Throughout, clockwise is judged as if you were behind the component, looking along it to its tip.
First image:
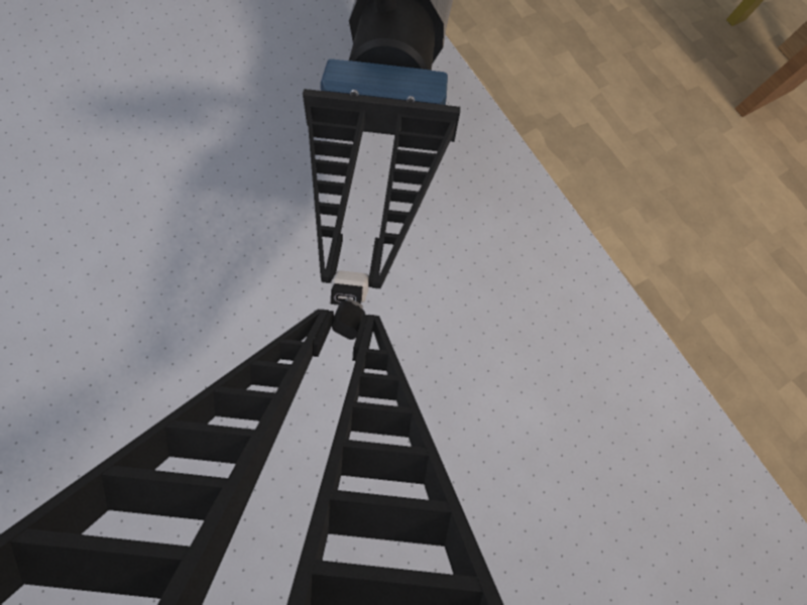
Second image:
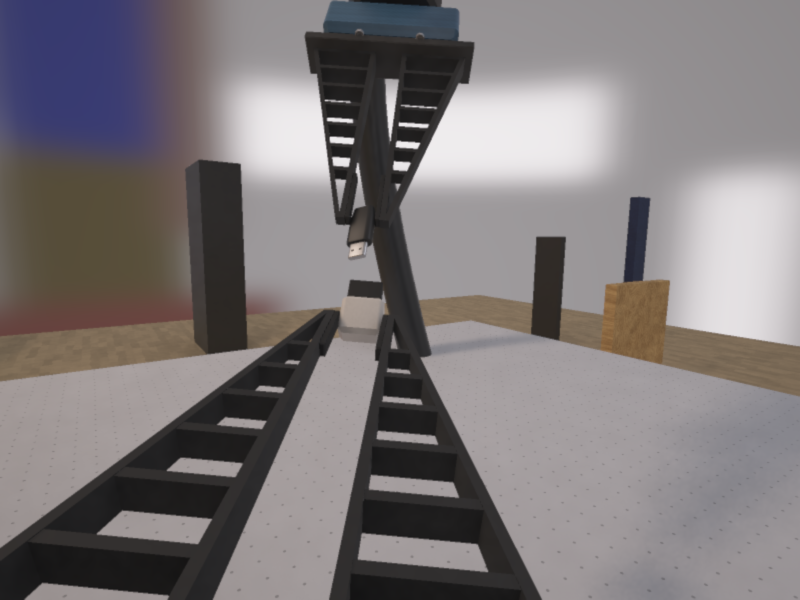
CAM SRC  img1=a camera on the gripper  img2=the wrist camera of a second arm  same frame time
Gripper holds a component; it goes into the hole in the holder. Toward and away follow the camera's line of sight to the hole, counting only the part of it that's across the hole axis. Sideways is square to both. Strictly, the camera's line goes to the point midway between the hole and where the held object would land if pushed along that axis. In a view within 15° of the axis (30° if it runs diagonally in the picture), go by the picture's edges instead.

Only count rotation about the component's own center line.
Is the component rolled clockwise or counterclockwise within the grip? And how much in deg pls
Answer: 25° clockwise
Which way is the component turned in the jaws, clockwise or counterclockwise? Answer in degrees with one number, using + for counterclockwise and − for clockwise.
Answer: -25
